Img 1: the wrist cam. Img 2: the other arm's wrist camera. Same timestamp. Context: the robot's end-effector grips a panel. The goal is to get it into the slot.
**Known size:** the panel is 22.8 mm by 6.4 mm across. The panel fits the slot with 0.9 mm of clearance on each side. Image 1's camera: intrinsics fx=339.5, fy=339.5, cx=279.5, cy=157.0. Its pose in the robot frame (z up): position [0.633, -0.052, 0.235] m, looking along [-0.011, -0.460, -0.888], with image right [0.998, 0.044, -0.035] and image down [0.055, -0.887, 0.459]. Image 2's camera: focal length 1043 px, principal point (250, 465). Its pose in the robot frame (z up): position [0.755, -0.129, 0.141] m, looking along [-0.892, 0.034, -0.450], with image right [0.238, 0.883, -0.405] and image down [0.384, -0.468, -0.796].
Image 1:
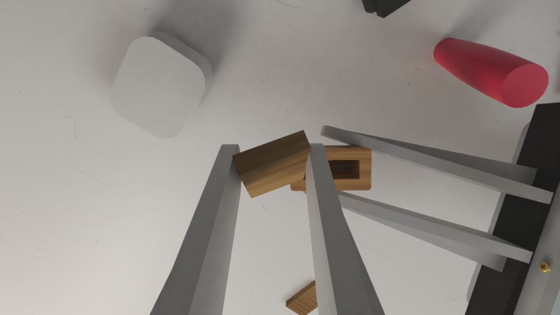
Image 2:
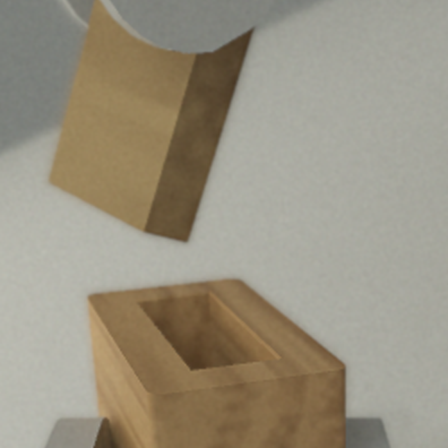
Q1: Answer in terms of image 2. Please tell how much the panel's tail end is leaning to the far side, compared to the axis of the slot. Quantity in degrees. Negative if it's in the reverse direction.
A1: 5
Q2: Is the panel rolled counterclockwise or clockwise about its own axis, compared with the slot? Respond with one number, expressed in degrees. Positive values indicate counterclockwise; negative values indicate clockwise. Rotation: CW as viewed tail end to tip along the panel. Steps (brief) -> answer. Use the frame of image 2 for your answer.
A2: Across its tip, its midline runs from (91, 206) to (136, 218)
Matched to the slot, that would run from (88, 204) to (139, 220)
So it's rolled about 20° counterclockwise
Answer: 20
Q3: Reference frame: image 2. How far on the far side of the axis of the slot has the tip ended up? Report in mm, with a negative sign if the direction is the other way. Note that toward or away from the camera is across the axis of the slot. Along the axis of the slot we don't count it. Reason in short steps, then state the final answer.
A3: Tip at (114, 212), slot at (201, 326)
Gap along the axis ≈ 7.5 mm
Pushed straight in, it lands at (119, 274)
Its miss has a component of 55.6 px to the far side
Scale that way ≈ 2.43 px/mm
Offset = 55.6 / 2.43 = 22.9 mm
Answer: 22.9
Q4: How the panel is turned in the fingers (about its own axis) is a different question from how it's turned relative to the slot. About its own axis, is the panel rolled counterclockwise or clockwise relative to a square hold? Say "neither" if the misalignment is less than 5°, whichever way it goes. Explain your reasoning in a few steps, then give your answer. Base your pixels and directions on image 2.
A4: Across its tip, its midline runs from (91, 206) to (136, 218)
Square in the fingers, that would run from (88, 204) to (139, 220)
So it's rolled about 20° counterclockwise
Answer: counterclockwise
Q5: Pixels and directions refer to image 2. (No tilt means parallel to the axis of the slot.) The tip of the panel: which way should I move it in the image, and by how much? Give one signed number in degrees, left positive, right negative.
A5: -21°
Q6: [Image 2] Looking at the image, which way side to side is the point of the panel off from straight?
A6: Left
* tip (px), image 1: (275, 181)
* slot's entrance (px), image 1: (330, 169)
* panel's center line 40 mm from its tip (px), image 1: (271, 152)
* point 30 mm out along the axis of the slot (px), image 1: (344, 180)
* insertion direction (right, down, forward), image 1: [0.00, -0.09, 1.00]
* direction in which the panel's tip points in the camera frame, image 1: [0.01, 0.28, 0.96]
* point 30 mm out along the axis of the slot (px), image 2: (184, 4)
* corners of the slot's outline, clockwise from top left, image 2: (137, 299), (208, 291), (278, 358), (192, 369)
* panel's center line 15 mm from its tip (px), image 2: (150, 84)
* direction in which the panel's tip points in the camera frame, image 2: [-0.32, 0.90, 0.29]
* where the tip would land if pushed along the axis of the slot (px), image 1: (275, 178)
